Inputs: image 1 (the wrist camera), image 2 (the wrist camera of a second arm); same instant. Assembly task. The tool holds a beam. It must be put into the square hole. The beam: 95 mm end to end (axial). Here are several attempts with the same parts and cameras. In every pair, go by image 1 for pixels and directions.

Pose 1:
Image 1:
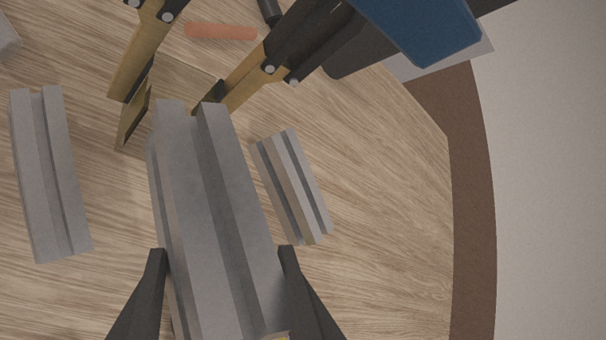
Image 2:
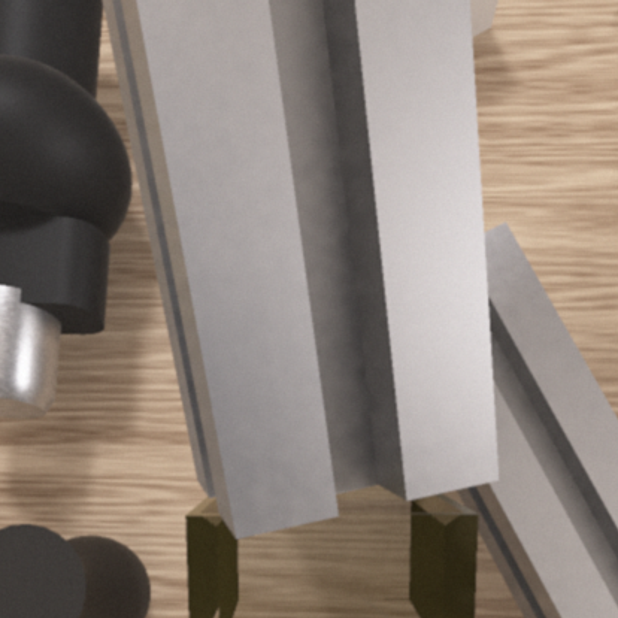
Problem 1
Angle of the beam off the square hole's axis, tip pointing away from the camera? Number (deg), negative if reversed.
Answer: 5

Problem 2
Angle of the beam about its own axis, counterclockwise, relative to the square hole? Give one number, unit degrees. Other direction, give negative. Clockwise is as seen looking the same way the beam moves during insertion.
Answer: 15

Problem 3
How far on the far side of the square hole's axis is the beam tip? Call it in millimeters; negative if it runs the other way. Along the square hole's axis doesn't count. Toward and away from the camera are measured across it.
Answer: -17.9

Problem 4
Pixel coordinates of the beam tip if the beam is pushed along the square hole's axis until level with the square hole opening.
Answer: [183, 119]

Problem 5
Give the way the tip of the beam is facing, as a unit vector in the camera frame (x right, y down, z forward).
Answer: [-0.23, -0.85, 0.48]

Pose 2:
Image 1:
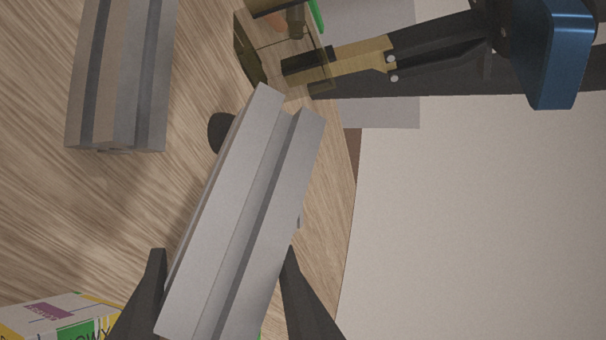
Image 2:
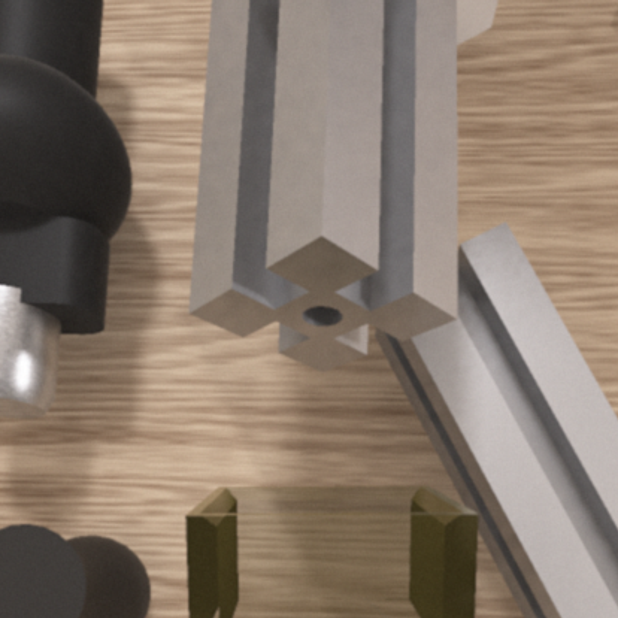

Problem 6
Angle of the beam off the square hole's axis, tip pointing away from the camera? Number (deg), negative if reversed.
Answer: -3

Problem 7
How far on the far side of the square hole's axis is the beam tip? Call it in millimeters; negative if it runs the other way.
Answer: 2.4

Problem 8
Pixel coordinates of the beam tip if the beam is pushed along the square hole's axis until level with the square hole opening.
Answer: [273, 76]

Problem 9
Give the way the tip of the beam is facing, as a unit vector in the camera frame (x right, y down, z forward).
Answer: [0.35, -0.87, 0.33]

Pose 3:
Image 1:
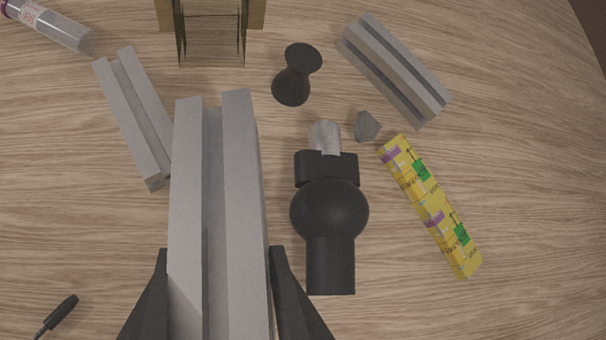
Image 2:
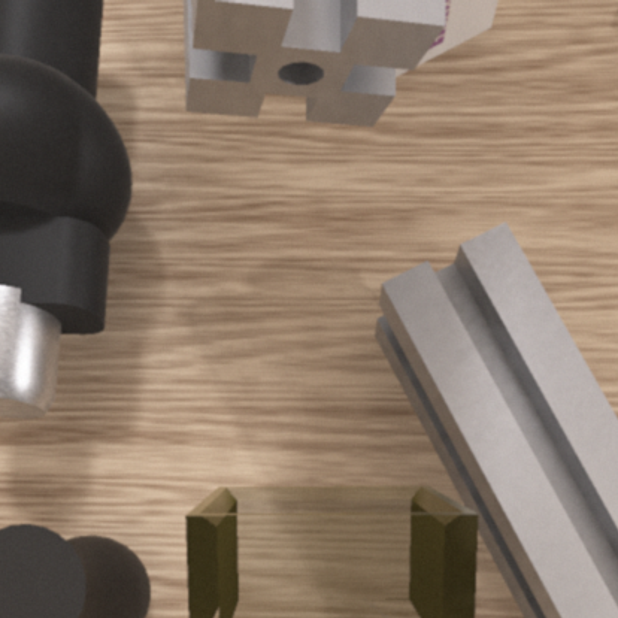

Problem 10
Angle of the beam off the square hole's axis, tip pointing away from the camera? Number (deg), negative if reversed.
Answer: -1

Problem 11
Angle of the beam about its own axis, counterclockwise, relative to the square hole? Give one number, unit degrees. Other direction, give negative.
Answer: 11

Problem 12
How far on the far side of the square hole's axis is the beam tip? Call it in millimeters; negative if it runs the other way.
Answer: -1.6

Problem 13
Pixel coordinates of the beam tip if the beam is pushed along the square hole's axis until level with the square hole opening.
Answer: [217, 38]

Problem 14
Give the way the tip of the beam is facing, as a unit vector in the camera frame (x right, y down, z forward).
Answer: [-0.03, -0.90, 0.43]
